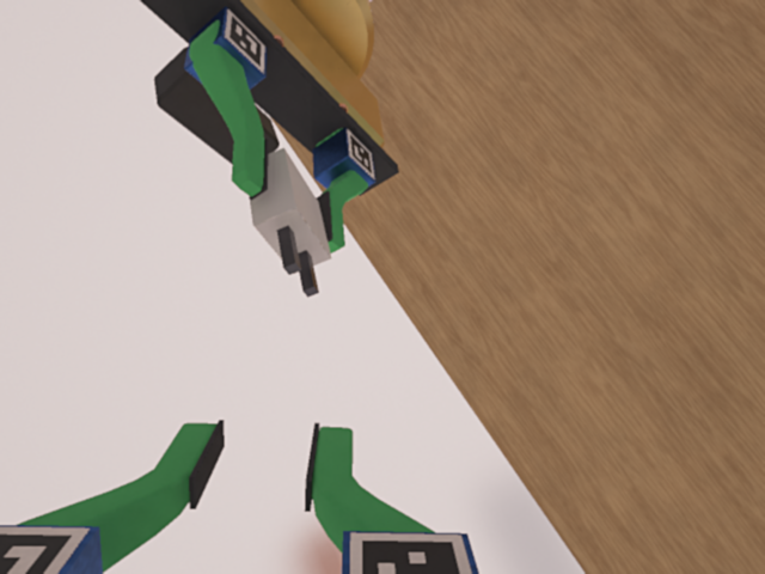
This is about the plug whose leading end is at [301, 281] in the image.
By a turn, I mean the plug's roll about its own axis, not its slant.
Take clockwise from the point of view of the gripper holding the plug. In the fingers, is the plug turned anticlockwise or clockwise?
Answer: Anticlockwise
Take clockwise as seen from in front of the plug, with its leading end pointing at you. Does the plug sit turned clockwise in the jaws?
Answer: Yes
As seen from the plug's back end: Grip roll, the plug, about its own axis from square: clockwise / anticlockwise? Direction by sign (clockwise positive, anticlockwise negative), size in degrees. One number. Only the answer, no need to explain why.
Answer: -17.3
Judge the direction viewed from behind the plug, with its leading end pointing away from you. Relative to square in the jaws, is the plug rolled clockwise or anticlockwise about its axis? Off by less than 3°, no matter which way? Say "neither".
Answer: Anticlockwise
